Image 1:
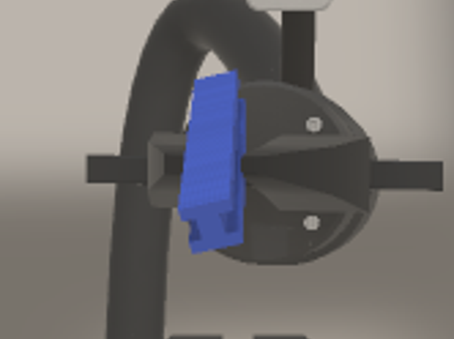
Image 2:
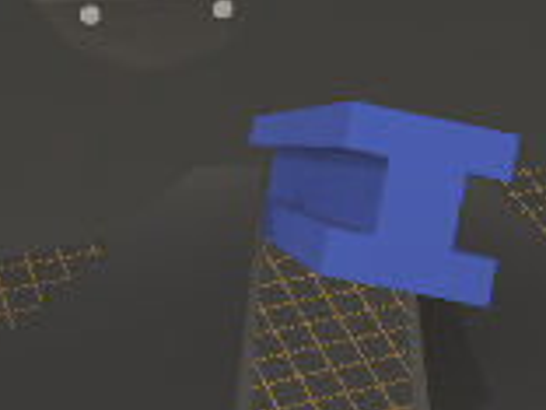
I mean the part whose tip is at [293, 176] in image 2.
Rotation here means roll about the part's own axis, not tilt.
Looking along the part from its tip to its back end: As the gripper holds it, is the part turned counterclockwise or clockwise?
Counterclockwise
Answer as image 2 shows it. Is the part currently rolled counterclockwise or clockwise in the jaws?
Clockwise
